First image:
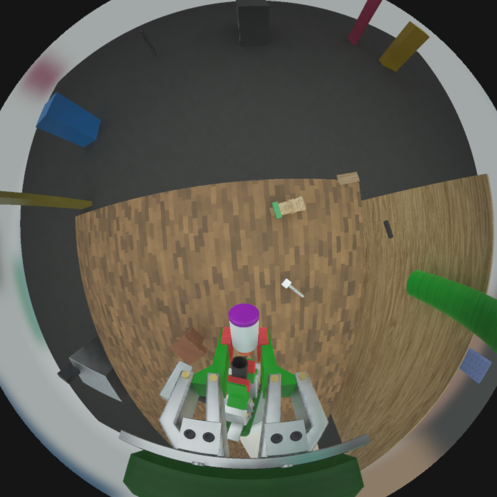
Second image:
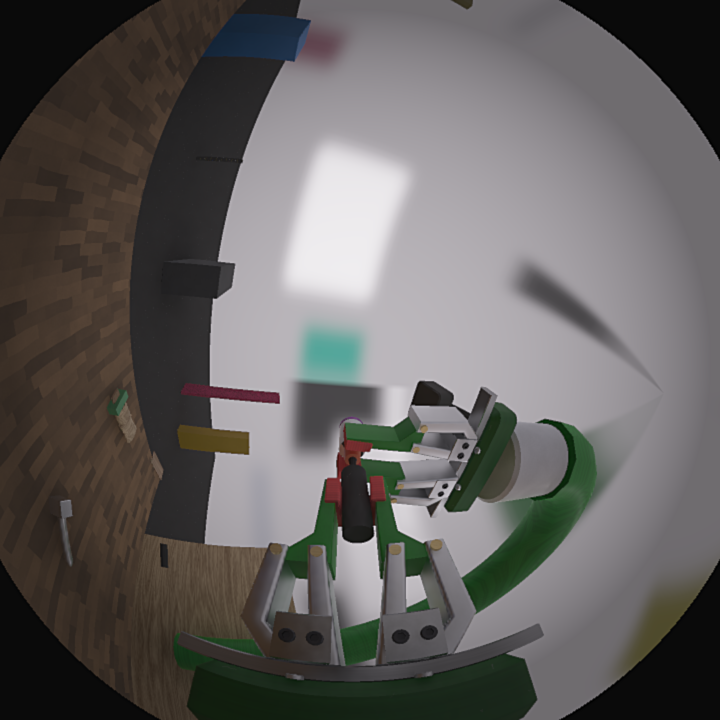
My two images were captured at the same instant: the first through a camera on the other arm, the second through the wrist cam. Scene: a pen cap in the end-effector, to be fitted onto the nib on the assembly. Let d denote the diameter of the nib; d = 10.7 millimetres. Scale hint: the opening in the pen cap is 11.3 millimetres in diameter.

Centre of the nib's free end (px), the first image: [245, 355]
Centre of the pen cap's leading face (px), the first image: [239, 362]
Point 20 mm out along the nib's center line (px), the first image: [246, 368]
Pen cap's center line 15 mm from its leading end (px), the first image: [239, 370]
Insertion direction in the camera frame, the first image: [-0.01, -0.93, -0.38]
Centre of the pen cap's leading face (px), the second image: [353, 473]
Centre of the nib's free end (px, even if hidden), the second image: [352, 466]
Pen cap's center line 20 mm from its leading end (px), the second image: [355, 499]
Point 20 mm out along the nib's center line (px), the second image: [353, 490]
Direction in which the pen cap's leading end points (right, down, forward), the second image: [-0.07, -0.25, 0.97]
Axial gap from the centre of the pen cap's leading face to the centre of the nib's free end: 12 mm
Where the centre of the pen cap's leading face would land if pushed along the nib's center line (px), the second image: [353, 459]
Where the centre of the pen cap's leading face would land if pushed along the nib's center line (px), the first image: [238, 354]
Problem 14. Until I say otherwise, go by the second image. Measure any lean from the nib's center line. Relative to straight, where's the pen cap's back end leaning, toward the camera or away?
It's leaning toward the camera.
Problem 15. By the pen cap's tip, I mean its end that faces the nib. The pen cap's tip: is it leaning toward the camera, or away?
away
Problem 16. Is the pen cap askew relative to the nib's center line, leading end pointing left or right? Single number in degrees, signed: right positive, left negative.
-1
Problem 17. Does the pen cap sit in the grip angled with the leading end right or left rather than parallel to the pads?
Left
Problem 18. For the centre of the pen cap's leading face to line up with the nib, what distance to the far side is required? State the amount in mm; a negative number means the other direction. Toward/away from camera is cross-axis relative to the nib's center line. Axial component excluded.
5
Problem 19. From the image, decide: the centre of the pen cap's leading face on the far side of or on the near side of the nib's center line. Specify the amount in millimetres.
5 mm to the near side
